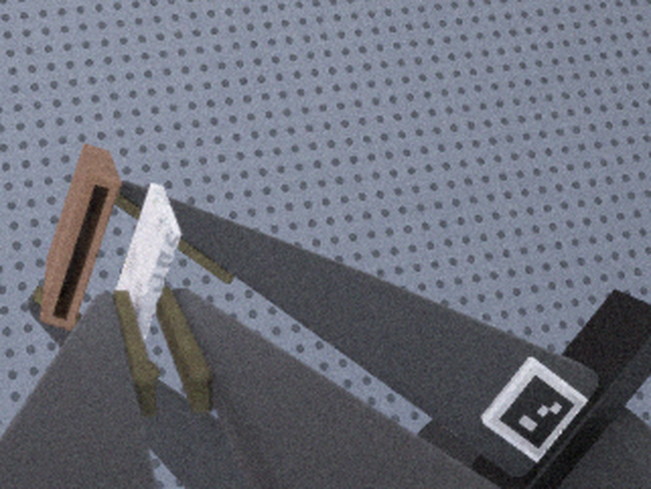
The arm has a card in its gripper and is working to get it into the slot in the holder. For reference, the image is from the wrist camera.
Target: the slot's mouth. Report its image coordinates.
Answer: (80, 253)

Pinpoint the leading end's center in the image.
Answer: (135, 250)

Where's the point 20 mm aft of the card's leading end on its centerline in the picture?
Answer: (140, 288)

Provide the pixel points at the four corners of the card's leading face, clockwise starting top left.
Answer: (150, 182), (162, 186), (119, 316), (107, 313)

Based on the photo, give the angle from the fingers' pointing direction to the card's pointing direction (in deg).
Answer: 4°

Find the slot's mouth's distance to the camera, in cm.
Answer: 14.0 cm

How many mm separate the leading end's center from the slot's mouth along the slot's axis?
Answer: Can't tell exactly from nearly end-on: probably 0 to 7 mm. A look from the side would help.

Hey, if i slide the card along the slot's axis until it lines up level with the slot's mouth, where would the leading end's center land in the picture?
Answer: (133, 246)

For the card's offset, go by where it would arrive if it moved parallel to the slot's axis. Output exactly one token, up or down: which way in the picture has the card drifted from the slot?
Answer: up

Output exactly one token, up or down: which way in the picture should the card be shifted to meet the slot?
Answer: down

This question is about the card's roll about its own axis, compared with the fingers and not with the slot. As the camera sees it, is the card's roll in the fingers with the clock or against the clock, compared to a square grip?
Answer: with the clock

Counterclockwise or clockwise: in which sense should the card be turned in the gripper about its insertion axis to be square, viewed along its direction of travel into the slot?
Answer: Counterclockwise

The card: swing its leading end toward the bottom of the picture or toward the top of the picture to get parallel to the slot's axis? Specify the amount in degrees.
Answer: Down, 1°

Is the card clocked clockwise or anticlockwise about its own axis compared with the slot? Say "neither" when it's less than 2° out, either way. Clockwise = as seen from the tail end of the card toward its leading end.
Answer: neither

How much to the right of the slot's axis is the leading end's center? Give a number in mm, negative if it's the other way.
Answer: +9

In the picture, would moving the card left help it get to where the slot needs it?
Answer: Yes

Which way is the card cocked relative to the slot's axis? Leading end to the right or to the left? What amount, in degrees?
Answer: Right, 2°

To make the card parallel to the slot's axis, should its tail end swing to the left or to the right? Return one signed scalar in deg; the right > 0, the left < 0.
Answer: +2
